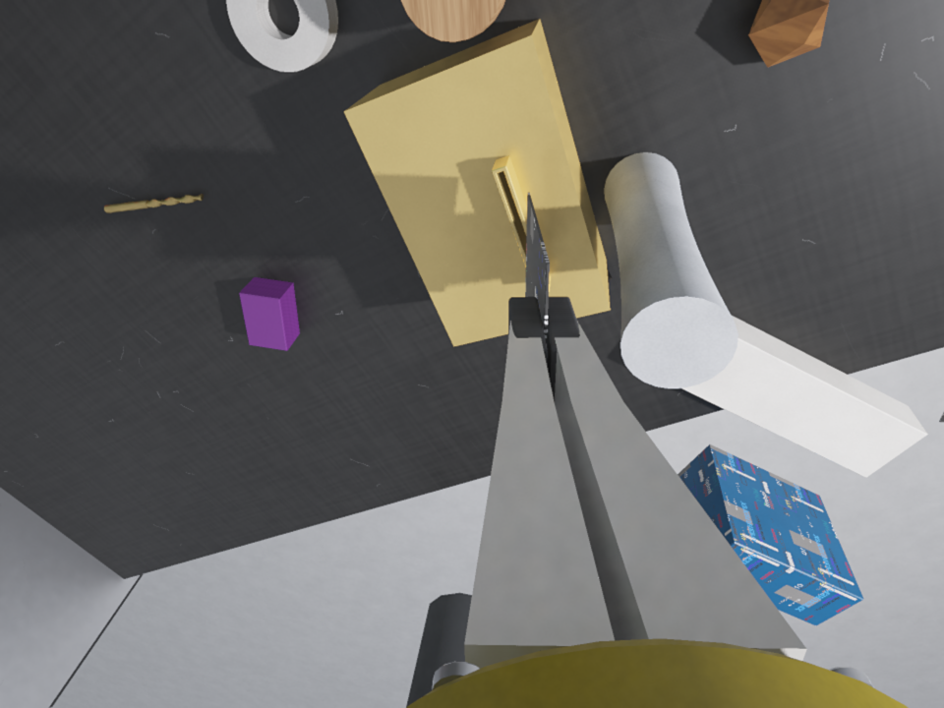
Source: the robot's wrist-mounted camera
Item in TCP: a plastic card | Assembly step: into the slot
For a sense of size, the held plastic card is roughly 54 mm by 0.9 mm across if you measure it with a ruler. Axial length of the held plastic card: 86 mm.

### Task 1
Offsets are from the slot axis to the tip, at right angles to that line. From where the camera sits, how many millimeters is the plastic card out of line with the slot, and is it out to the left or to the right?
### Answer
3.9 mm, to the right

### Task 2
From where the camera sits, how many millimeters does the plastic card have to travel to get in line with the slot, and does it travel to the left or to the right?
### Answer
3.9 mm, to the left

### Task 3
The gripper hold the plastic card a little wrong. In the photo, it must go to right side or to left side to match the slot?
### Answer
Left side

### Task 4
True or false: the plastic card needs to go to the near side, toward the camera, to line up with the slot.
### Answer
True

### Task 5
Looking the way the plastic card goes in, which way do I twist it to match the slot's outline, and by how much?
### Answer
Counterclockwise, 19.0°

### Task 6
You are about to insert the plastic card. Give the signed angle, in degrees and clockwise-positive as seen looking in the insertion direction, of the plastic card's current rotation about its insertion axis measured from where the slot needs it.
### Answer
+19.0°

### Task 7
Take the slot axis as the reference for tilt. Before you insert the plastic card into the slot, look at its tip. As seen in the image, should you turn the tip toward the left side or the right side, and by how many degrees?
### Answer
The right side, 5.8 degrees

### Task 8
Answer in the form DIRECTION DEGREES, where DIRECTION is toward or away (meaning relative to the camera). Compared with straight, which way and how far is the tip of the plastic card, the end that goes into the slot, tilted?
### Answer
away 9.5

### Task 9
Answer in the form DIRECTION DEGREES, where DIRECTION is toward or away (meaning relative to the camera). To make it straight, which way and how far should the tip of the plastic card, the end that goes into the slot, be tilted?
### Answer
toward 9.5

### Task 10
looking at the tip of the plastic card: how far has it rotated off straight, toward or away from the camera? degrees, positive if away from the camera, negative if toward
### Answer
+9.5°
